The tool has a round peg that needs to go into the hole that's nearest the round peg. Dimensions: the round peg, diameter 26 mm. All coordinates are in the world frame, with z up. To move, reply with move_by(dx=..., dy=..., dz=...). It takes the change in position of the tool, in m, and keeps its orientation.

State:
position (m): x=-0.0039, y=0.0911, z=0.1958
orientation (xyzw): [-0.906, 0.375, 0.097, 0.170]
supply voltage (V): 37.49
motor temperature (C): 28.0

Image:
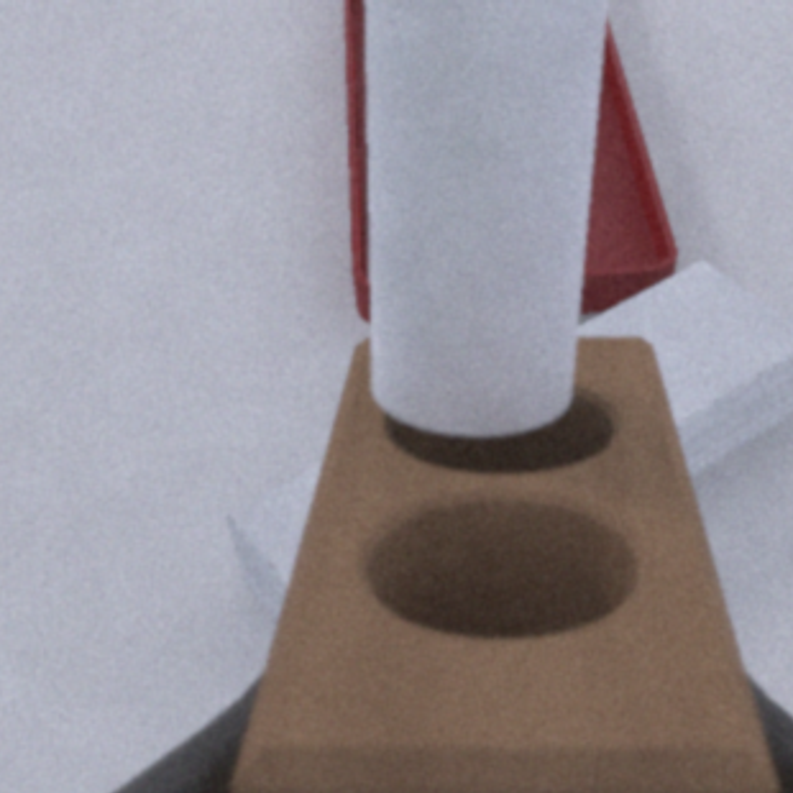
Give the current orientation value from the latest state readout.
[-0.906, 0.375, 0.097, 0.170]
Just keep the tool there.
move_by(dx=0.0000, dy=0.0000, dz=0.0000)
